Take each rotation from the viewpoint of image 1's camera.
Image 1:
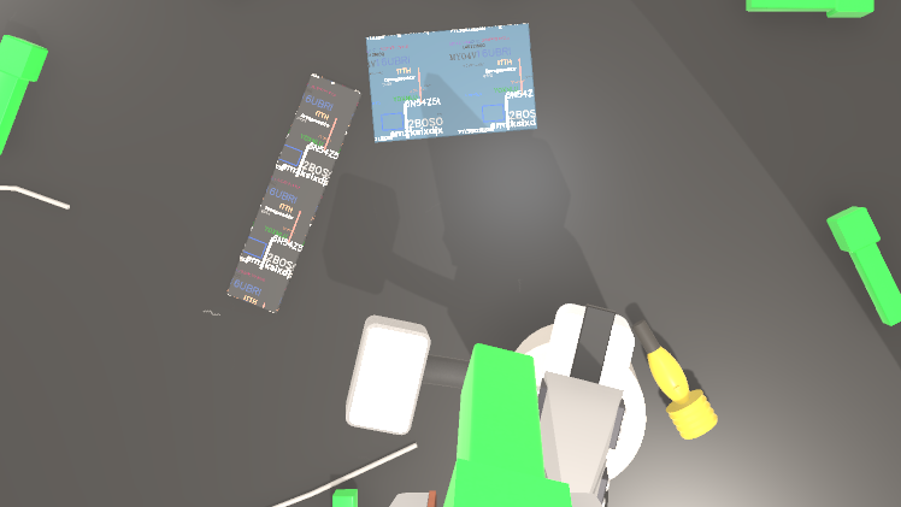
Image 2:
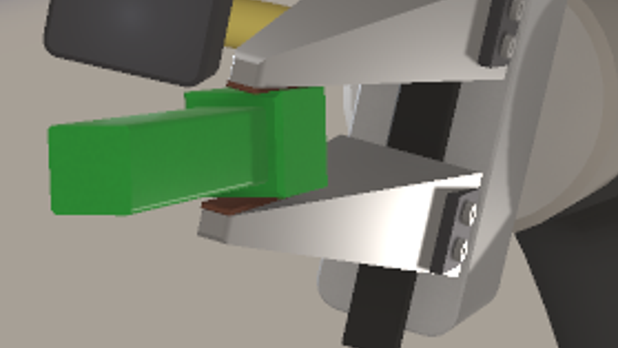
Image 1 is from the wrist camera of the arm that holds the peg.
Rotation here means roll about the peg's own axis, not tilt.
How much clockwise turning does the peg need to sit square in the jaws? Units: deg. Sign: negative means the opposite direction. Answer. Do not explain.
-15
